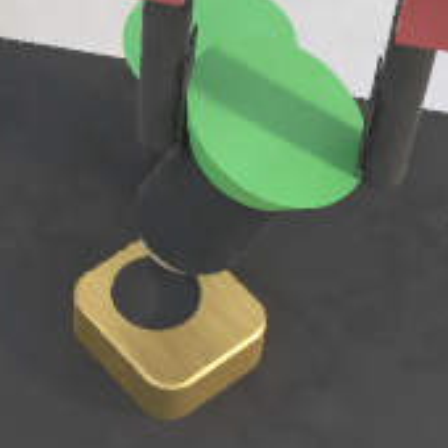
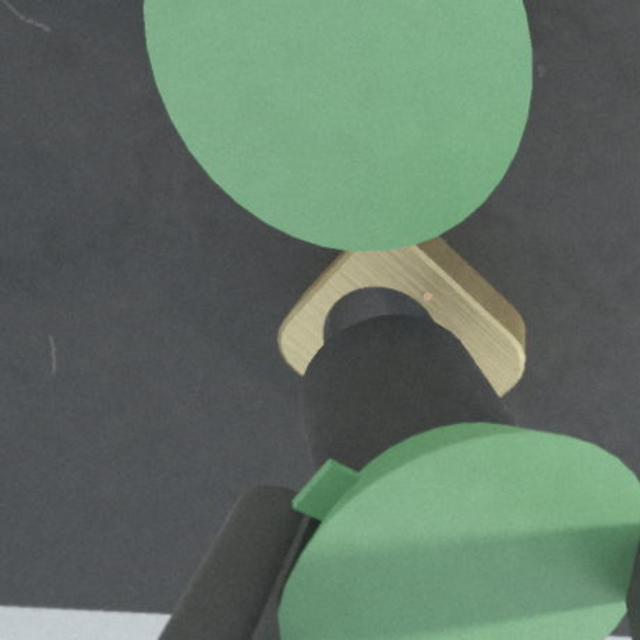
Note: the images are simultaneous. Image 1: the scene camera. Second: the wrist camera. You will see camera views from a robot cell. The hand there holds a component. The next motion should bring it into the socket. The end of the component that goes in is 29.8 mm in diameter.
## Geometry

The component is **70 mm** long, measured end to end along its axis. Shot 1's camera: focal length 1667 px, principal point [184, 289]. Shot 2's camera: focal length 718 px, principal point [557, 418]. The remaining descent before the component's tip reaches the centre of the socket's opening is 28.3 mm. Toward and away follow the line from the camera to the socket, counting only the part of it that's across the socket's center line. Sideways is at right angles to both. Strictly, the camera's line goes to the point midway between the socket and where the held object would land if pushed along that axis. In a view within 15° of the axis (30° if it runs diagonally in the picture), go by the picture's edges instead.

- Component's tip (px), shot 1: [178, 234]
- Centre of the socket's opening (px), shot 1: [156, 292]
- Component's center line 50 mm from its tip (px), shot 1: [248, 154]
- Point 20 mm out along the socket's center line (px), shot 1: [158, 257]
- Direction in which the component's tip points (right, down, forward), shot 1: [-0.41, 0.44, 0.80]
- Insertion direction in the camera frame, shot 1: [-0.06, 0.56, 0.83]
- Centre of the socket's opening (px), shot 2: [381, 341]
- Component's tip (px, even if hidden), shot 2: [383, 378]
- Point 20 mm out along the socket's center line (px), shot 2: [367, 376]
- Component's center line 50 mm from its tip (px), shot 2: [446, 516]
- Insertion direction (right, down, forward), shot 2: [-0.04, -0.51, 0.86]
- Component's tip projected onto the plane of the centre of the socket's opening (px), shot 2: [402, 327]
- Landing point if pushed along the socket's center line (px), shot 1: [174, 284]
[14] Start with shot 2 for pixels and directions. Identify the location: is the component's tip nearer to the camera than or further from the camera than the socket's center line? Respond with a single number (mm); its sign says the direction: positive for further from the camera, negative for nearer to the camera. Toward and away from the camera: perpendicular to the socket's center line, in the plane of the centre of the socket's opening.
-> -5.9
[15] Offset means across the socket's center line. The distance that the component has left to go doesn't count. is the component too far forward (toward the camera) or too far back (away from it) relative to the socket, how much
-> too far forward, 5.9 mm
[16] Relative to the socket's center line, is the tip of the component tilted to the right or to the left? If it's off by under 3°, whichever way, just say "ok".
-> Left
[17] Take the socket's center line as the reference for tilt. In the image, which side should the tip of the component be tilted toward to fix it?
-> Right
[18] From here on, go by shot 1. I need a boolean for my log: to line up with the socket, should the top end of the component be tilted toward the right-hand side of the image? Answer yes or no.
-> no
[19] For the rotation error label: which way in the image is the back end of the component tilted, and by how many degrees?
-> Right, 21°
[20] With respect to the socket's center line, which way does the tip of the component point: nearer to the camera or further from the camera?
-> Further
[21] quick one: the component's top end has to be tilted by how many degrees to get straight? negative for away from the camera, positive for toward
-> -3°
